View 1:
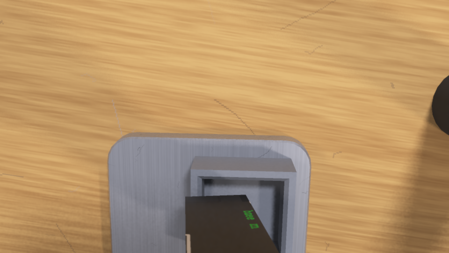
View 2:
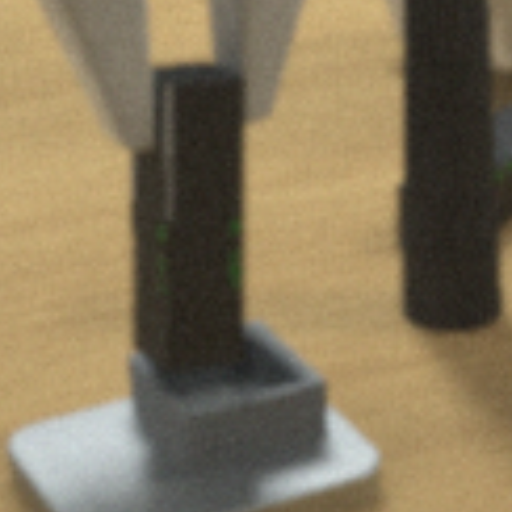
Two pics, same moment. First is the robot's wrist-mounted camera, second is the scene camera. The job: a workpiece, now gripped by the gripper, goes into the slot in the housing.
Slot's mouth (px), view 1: [242, 220]
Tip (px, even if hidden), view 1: [215, 224]
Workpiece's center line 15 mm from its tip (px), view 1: [220, 243]
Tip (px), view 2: [189, 357]
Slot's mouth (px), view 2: [224, 367]
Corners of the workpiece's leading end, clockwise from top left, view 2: [136, 351], [207, 340], [242, 363], [169, 374]
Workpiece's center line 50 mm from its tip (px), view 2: [186, 111]
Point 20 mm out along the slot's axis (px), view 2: [218, 278]
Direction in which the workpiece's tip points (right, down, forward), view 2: [0.02, 0.97, 0.25]
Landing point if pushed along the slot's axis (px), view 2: [190, 375]
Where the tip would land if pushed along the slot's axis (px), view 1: [216, 218]
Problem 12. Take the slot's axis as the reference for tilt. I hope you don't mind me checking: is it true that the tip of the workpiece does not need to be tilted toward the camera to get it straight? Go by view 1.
No
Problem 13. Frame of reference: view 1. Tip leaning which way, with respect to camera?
Away from the camera.
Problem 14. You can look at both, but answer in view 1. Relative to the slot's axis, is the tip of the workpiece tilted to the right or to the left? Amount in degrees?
Left, 7°
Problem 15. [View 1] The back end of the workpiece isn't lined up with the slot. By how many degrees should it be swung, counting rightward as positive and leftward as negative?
-7°
